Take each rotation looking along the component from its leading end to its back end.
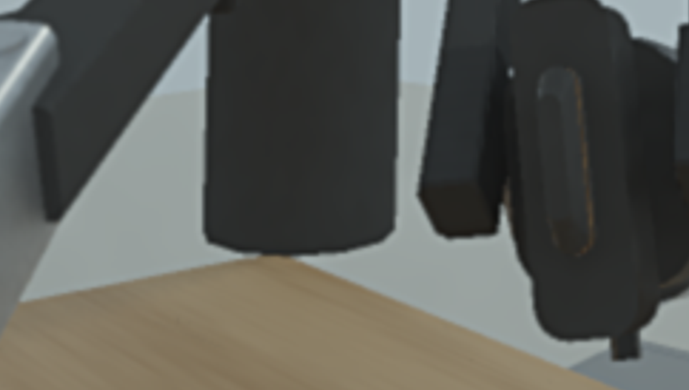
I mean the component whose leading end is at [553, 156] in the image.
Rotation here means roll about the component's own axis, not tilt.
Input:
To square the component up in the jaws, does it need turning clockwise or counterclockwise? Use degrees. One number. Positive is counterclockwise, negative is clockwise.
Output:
-2
